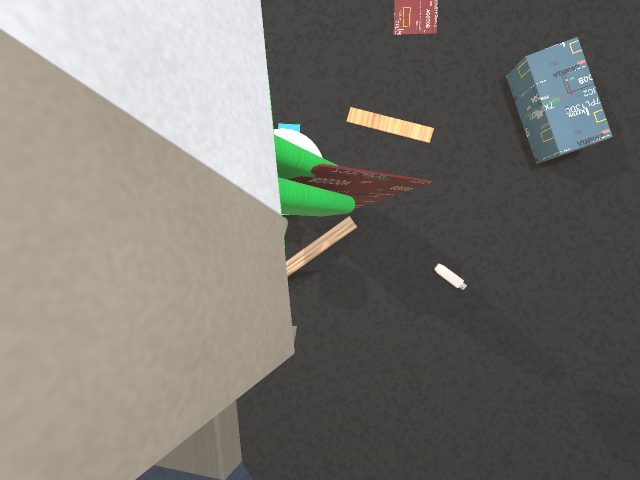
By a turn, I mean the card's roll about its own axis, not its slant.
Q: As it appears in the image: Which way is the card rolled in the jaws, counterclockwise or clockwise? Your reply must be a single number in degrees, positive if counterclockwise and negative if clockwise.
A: +8.5
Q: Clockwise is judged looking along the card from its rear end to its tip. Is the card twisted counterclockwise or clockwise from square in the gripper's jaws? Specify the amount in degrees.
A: Counterclockwise, 8.5 degrees
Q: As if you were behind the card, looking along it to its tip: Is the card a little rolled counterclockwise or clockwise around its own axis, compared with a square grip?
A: Counterclockwise
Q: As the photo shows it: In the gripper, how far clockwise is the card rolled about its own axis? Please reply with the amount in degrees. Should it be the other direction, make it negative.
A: -8.5
